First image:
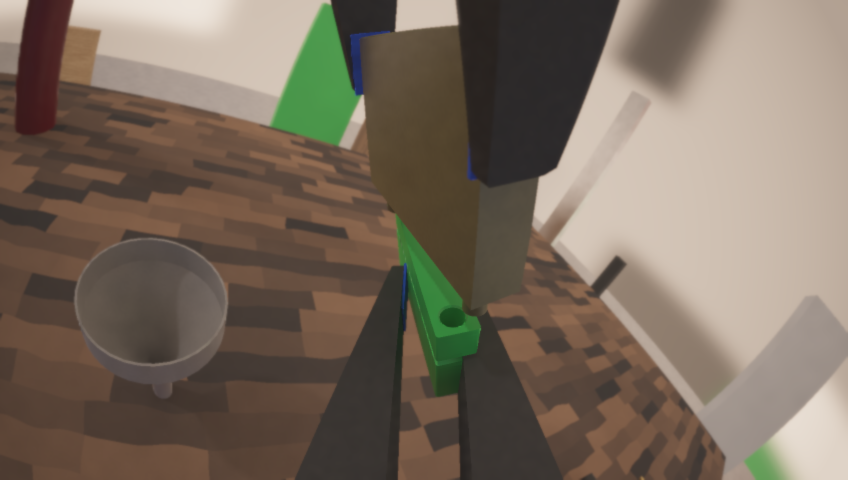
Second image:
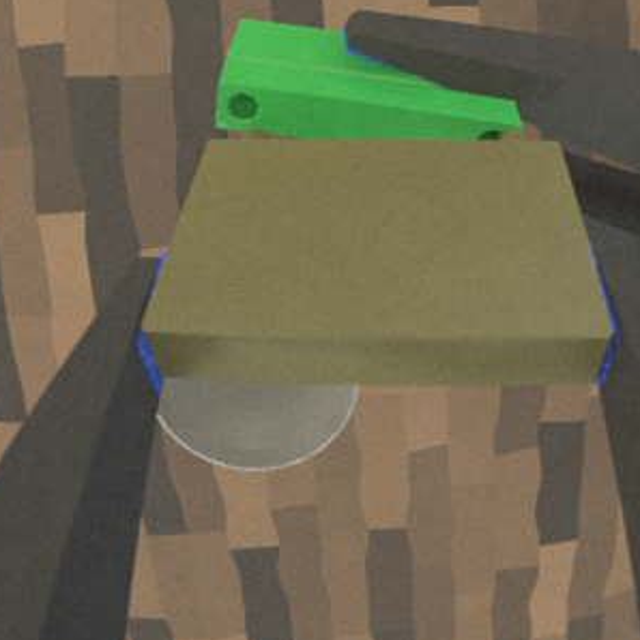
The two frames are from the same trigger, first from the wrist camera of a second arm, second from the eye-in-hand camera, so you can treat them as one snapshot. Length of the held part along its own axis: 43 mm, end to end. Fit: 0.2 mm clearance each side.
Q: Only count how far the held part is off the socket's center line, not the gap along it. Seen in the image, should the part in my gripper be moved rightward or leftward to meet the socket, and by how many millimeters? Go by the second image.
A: Leftward, 2.1 mm
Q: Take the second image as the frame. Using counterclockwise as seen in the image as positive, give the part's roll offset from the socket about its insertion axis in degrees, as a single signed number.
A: 11
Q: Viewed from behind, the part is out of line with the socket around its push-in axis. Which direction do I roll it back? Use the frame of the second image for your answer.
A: Clockwise
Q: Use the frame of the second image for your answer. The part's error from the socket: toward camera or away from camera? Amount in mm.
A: Away from camera, 1.1 mm.
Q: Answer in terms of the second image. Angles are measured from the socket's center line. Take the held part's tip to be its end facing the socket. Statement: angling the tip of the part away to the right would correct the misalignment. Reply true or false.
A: false
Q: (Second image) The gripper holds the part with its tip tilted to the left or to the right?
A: The tip is tilted to the right.
